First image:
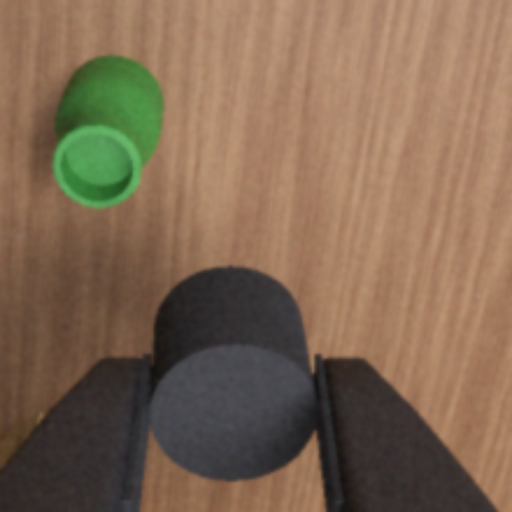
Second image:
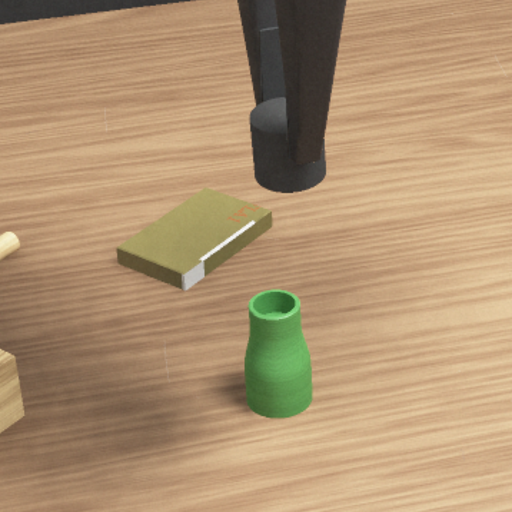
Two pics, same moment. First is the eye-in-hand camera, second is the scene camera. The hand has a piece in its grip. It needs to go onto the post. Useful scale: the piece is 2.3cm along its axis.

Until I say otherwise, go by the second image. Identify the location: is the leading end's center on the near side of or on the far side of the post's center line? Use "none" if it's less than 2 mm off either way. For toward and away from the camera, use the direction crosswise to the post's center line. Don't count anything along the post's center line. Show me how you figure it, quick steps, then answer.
The second image: leading end at (290,173), post at (274,303)
The first image: leading end at (228,330), post at (97,168)
Let g be the gap along the axis, d the offset away from the second image's camera, and s the offset to the right in the second image
s ≈ 8.4 mm
In the second image it looks 43.6 mm out along the axis: 0.82 g + 0.57 d = 43.6
In the first image it looks 27.2 mm across the axis (right is positive): -1.0 d = 27.2
Solving: g = 72.1 mm, d = -27.2 mm
So: near side
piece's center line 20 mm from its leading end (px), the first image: (233,402)
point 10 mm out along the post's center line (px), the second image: (272,281)
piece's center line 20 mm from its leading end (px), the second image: (286,123)
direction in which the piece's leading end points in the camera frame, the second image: [0.05, 0.84, 0.54]
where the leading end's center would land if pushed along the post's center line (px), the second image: (299,345)
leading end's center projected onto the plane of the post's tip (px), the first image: (225,168)
